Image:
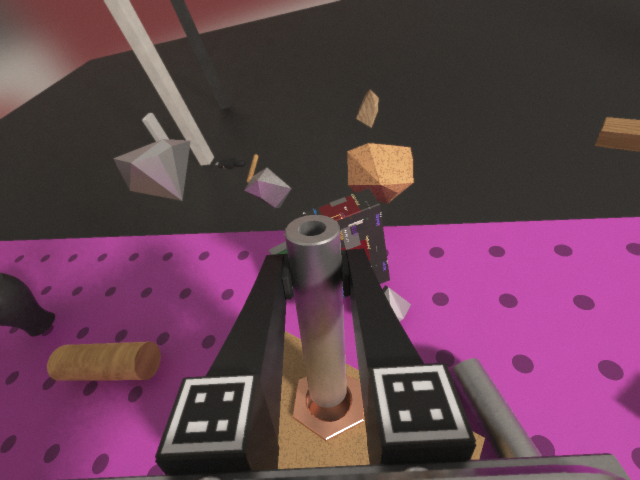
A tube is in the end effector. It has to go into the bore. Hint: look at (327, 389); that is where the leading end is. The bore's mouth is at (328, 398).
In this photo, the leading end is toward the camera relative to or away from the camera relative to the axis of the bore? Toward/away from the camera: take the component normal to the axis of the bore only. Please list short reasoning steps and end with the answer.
Leading end at (327, 389), bore at (328, 398)
Gap along the axis ≈ 4.1 mm
Pushed straight in, it lands at (328, 393)
Its miss has a component of 4.6 px away from the camera
Scale that way ≈ 1.77 px/mm
Offset = 4.6 / 1.77 = 2.6 mm
Answer: away

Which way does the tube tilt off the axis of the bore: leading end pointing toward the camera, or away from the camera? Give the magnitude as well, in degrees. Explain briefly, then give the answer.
Leading end at (327, 389)
50 mm back along its center line: (321, 324)
If it were straight, that would be at (323, 321)
The difference has a component of 2.9 px toward the camera
At about 1.69 px/mm, that's 2.9 / 1.69 = 1.7 mm
Its back end leans asin(1.7 / 50) = 2° that way, so its leading end points away from the camera
Answer: away, 2°

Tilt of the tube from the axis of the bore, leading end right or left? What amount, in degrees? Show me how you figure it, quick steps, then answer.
Leading end at (327, 389)
50 mm back along its center line: (321, 324)
If it were straight, that would be at (323, 321)
The difference has a component of 1.9 px left
At about 2.26 px/mm, that's 1.9 / 2.26 = 0.8 mm
Its back end leans asin(0.8 / 50) = 1° that way, so its leading end points right
Answer: right, 1°

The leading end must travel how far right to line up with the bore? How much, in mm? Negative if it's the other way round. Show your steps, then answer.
Leading end at (327, 389), bore at (328, 398)
Gap along the axis ≈ 4.1 mm
Pushed straight in, it lands at (328, 393)
Its miss has a component of 0.4 px left
Scale that way ≈ 1.89 px/mm
Offset = 0.4 / 1.89 = 0.2 mm
Answer: 0.2
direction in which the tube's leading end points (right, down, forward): [0.07, 0.82, 0.56]
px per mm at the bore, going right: 1.9
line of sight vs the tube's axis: 31°
